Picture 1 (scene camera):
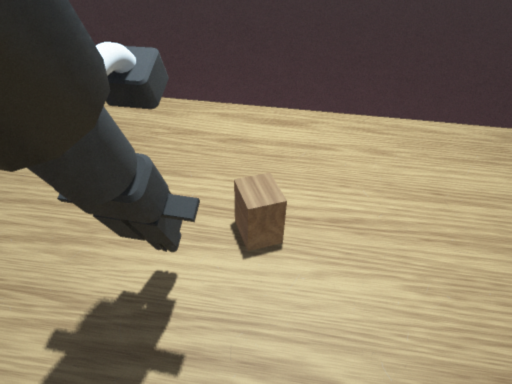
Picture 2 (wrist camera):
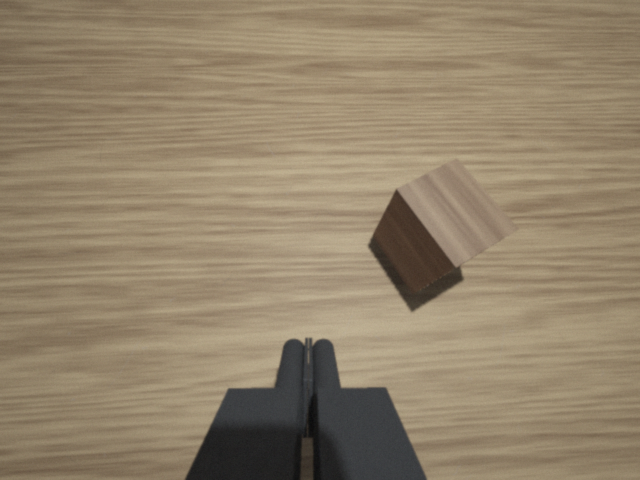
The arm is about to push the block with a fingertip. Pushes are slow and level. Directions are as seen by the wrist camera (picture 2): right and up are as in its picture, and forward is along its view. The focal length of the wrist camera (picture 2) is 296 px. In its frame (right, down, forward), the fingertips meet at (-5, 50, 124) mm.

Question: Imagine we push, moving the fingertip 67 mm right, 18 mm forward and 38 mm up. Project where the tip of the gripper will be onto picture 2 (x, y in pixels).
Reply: (448, 264)

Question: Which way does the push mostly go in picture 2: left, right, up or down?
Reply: right

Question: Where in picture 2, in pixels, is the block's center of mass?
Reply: (432, 232)

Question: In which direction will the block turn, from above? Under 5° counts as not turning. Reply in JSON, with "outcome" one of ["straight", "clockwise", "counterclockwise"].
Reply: {"outcome": "counterclockwise"}

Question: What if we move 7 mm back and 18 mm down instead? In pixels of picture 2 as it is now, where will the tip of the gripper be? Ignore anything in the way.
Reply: (307, 411)

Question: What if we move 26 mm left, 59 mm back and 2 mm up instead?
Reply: (180, 456)

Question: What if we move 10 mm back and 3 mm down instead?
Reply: (307, 377)

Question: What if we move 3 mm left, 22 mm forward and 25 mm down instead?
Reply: (304, 392)

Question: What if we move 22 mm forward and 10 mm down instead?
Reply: (310, 362)

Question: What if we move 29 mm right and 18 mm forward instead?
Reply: (371, 343)
